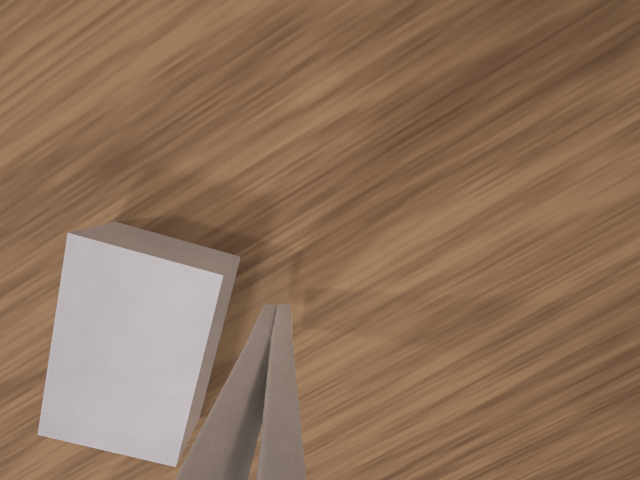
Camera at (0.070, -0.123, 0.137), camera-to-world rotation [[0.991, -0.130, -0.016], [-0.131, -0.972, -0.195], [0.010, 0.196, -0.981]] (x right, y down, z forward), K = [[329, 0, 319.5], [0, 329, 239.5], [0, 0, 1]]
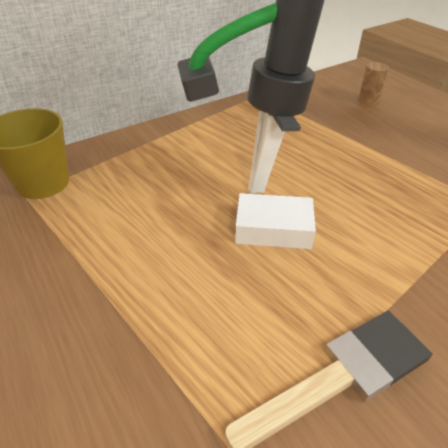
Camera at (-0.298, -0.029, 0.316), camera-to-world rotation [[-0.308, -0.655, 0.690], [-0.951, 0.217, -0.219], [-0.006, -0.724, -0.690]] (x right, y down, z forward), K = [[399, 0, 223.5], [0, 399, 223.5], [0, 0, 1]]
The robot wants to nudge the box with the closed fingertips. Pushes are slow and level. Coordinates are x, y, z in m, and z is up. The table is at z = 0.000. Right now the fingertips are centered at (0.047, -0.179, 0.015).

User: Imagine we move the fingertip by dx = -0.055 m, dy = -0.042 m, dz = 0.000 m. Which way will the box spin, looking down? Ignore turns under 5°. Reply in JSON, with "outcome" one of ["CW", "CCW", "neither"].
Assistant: {"outcome": "CW"}
